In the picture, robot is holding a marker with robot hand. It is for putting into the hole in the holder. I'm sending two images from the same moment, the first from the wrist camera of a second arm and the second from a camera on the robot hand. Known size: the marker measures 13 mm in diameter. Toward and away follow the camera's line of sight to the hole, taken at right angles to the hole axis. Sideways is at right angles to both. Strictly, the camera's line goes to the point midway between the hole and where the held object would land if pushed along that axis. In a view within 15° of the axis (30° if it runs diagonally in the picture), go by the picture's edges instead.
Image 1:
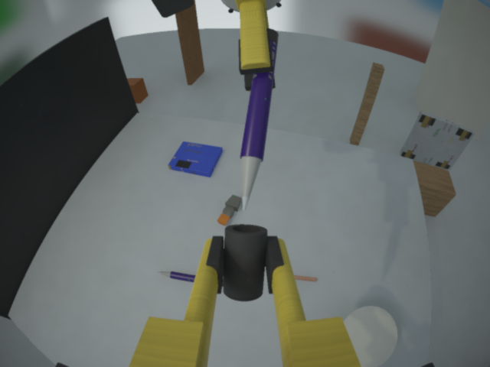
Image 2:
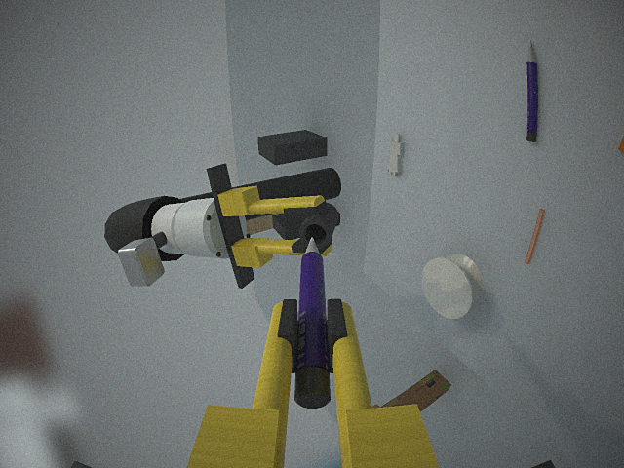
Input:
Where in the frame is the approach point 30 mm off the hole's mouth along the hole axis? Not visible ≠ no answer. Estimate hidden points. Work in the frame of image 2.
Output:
[305, 253]
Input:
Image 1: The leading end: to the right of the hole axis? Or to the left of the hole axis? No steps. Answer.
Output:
left
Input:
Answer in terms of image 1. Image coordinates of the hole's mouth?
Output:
[246, 228]
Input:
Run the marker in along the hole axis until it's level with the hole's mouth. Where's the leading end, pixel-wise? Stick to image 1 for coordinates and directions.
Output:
[243, 228]
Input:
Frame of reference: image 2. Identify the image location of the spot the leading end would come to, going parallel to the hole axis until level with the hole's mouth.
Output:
[315, 232]
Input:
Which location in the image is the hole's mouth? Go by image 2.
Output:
[315, 234]
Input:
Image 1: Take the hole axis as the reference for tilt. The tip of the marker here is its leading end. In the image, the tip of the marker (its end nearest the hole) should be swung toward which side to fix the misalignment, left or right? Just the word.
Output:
right
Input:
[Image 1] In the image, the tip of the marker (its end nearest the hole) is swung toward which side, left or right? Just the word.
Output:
left
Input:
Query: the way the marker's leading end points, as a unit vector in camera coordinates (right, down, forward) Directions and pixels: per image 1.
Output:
[-0.15, 0.98, -0.14]
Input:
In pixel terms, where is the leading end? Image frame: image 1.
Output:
[244, 210]
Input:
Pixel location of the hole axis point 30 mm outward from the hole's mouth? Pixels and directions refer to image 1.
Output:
[249, 173]
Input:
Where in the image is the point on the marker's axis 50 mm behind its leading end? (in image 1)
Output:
[256, 123]
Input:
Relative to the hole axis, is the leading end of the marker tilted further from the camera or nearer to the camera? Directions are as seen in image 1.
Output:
nearer
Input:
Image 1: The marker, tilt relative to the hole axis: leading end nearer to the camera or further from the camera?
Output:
nearer
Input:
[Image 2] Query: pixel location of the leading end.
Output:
[312, 238]
